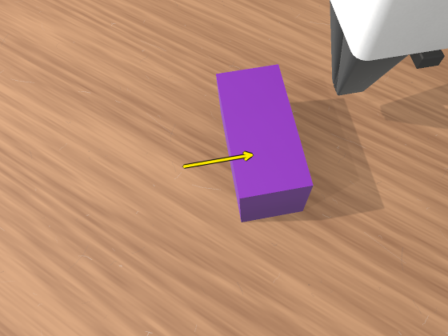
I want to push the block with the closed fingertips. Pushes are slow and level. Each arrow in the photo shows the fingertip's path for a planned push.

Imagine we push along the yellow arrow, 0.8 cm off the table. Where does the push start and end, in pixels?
From (184, 166) to (251, 155)

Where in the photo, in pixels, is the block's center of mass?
(259, 143)

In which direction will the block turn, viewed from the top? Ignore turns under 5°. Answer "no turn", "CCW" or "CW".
no turn
